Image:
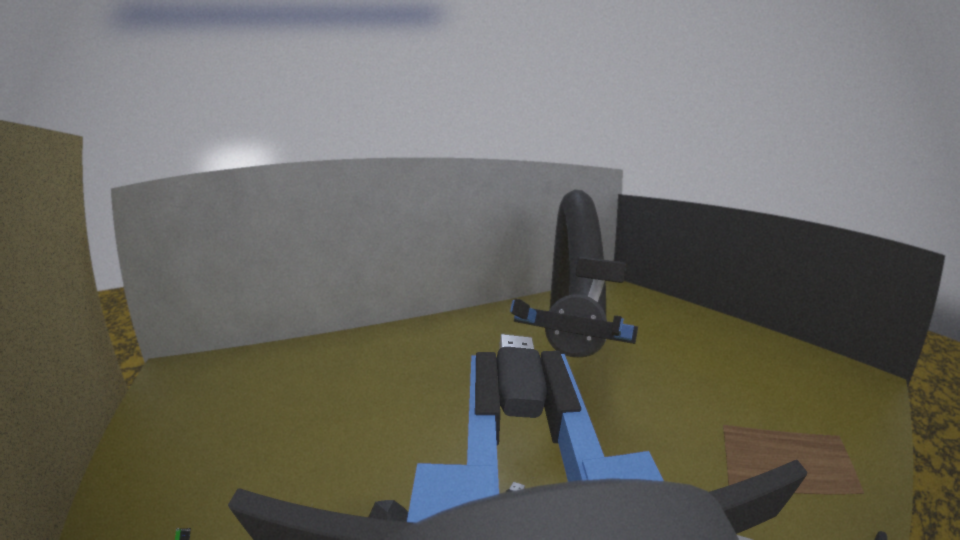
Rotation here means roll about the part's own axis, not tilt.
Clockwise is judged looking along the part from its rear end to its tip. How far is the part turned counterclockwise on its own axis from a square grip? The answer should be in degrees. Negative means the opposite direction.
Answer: -7

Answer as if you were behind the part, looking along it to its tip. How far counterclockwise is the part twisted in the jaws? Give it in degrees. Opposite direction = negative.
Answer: -7
